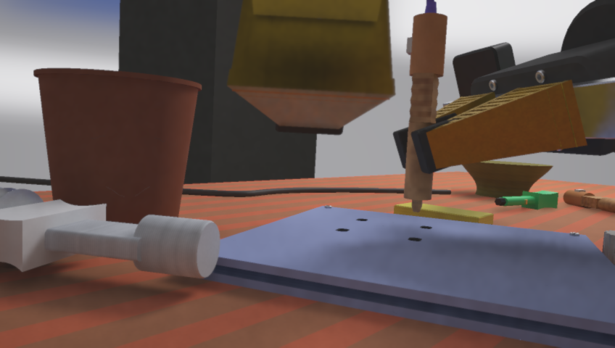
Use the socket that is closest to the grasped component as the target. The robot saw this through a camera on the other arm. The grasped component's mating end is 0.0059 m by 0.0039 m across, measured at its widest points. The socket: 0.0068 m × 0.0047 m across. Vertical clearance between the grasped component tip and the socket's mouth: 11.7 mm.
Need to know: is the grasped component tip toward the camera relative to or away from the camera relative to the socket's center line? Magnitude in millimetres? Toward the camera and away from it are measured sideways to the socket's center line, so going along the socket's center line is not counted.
0.0 mm
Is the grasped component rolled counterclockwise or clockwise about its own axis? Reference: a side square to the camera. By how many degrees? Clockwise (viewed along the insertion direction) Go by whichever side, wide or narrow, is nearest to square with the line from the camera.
Can't tell exactly from this view: probably between 35° clockwise and 3° clockwise. I'd look again from closer, or from another side.
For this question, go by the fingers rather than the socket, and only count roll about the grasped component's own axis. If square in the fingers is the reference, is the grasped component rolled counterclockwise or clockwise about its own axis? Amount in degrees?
Can't tell exactly from this view: probably between 47° clockwise and 15° clockwise. I'd look again from closer, or from another side.
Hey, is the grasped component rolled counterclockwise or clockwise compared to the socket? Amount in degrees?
Hard to tell from this view: probably between 13° clockwise and 19° counterclockwise. I'd look again from closer, or from another side.
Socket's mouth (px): [414, 239]
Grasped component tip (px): [416, 211]
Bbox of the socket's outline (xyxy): [408, 237, 421, 241]
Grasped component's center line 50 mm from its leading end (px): [425, 90]
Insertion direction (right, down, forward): [-0.05, 1.00, 0.08]
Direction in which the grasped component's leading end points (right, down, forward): [-0.05, 1.00, 0.08]
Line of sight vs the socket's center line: 79°
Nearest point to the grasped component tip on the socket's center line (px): [416, 211]
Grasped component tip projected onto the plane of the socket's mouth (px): [414, 239]
